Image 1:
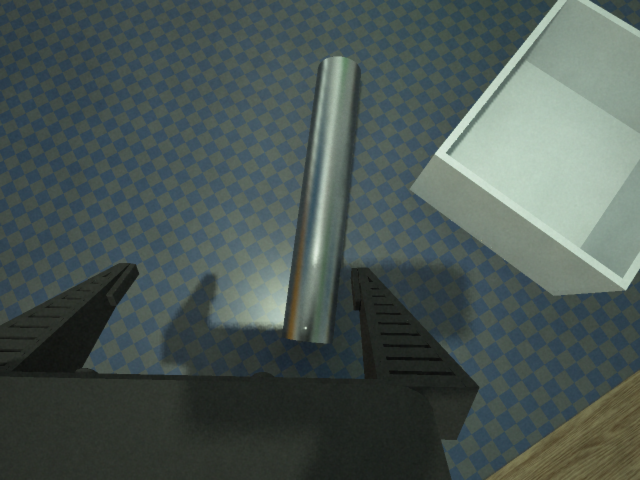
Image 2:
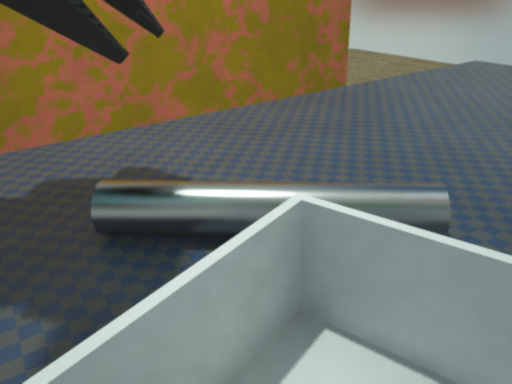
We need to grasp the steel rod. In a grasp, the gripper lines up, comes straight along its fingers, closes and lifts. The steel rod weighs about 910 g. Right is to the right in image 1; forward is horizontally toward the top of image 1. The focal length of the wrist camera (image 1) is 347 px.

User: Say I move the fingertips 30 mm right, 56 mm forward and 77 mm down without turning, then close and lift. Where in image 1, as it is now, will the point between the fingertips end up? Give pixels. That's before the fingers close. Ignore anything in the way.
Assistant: [325, 194]

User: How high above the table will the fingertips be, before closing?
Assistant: 17 mm

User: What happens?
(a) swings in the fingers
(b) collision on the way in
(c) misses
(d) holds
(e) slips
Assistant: d
